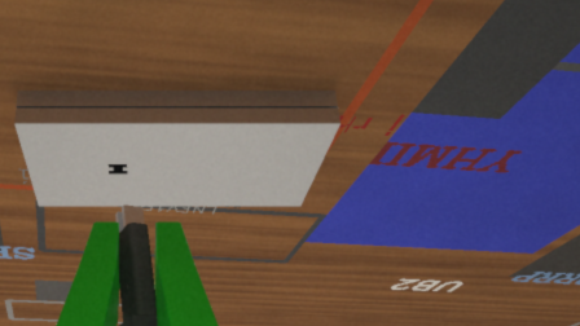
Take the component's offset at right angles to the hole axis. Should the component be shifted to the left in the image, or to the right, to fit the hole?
It should be shifted to the left.
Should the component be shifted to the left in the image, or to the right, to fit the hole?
It should be shifted to the left.
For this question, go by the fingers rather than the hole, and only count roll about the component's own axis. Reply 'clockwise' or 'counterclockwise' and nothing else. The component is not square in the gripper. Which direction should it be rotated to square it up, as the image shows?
counterclockwise
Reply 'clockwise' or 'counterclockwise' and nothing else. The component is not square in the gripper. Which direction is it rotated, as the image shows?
clockwise
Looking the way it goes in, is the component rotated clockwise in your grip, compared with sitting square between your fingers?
Yes
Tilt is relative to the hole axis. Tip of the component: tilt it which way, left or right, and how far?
5.5° to the right
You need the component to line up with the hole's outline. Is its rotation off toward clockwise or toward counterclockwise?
It's off toward clockwise.
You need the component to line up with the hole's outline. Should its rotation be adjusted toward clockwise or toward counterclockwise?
It should be adjusted toward counterclockwise.
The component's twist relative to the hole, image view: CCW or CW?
CW
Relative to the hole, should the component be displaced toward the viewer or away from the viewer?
Away from the viewer
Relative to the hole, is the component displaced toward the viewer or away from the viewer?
Toward the viewer
